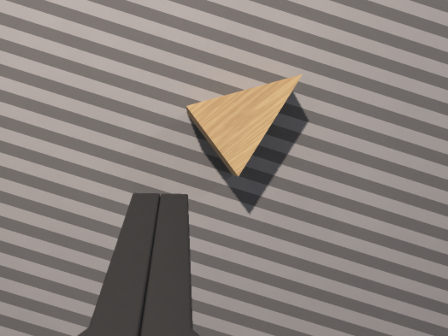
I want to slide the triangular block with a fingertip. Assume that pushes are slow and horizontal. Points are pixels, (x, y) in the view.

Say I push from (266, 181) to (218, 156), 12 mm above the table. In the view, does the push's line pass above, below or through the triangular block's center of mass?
Below it

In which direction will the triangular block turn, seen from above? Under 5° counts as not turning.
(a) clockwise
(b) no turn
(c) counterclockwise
a
